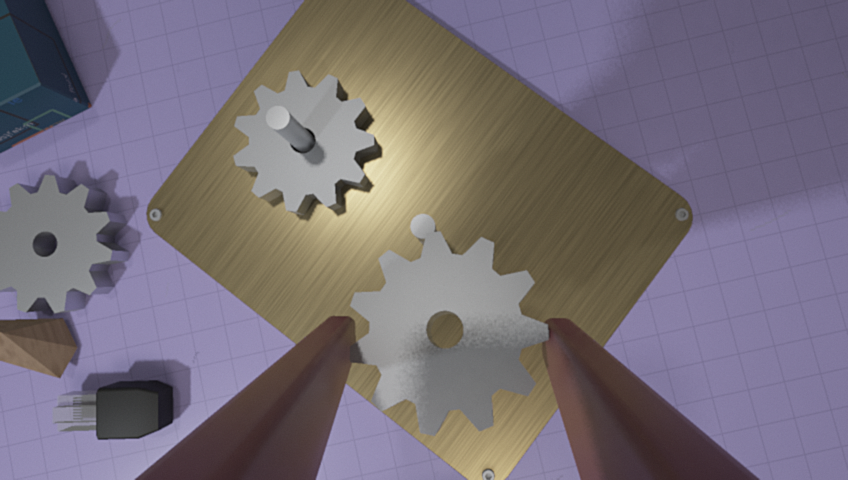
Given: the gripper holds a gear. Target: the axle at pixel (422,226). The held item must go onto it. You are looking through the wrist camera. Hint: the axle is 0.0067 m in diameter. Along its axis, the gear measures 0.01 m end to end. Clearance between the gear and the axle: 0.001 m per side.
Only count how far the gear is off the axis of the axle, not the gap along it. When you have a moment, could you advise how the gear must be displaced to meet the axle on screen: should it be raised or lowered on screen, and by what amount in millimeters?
Raised, 27.3 mm

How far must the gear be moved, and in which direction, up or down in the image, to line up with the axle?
27.3 mm up

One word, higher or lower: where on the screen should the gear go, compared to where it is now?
higher

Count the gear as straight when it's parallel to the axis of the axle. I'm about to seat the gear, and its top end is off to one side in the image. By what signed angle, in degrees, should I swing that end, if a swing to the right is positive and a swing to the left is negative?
5.0°

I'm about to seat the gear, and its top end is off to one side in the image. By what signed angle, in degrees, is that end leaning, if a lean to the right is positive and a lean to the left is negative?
-5.0°

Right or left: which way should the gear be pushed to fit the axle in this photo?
It should be pushed to the left.

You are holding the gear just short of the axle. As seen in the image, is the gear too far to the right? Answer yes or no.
Yes

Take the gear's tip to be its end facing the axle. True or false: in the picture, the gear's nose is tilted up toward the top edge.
False

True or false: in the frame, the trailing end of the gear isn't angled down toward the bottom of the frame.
True

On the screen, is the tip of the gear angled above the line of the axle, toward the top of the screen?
No
